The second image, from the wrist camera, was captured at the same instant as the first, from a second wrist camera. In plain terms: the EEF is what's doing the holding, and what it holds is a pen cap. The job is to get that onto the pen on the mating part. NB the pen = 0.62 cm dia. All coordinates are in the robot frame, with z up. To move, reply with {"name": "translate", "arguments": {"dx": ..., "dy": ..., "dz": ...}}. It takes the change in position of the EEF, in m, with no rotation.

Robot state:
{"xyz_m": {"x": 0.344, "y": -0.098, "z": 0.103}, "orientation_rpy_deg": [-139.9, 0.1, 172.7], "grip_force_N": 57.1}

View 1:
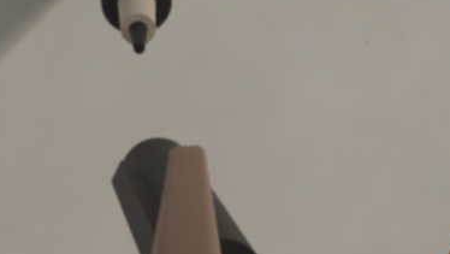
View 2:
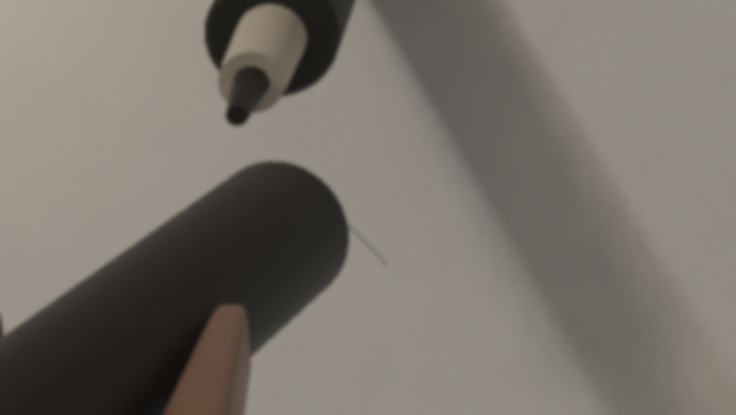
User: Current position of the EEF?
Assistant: {"x": 0.344, "y": -0.098, "z": 0.103}
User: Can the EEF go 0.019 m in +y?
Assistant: {"name": "translate", "arguments": {"dx": 0.000, "dy": 0.019, "dz": 0.000}}
